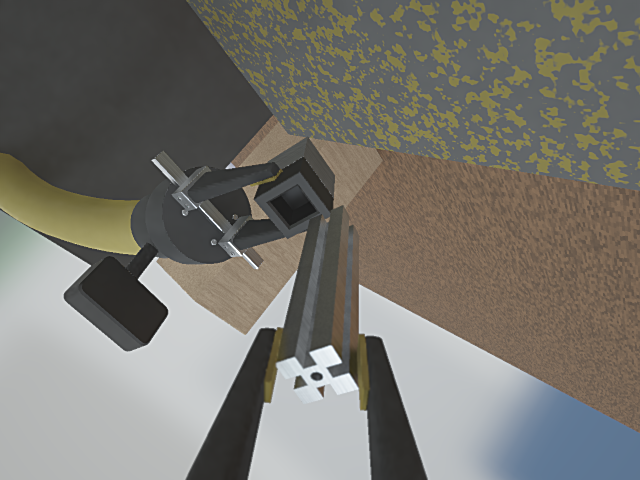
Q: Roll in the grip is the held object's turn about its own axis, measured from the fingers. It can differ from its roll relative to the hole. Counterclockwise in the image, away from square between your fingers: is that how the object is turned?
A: Yes
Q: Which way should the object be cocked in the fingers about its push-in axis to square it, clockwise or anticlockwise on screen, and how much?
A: clockwise, 30°
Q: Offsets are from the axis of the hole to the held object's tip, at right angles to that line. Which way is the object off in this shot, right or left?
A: It's off to the right.
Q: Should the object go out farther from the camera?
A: Yes
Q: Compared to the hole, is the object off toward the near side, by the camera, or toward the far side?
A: Toward the near side, 8.5 mm.
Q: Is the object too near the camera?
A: Yes
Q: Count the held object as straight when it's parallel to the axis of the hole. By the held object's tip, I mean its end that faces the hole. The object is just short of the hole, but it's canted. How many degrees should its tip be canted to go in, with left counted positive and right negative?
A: +2°
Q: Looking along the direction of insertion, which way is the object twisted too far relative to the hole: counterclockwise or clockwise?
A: clockwise
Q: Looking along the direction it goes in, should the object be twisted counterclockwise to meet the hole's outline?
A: Yes.
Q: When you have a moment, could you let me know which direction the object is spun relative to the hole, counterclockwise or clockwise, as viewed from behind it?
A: Clockwise
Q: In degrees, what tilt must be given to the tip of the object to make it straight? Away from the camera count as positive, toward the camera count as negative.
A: -6°
